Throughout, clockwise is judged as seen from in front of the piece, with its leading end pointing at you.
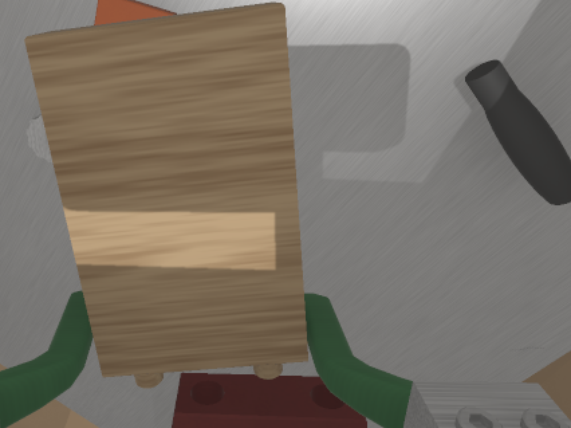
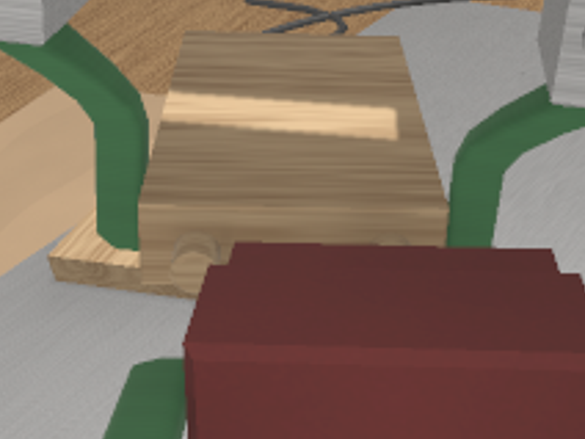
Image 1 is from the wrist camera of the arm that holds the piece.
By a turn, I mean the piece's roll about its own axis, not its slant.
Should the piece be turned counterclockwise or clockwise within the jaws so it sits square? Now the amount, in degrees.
clockwise, 2.0°

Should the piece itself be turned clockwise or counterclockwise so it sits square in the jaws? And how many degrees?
clockwise, 2.0°

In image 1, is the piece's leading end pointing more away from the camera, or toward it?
away
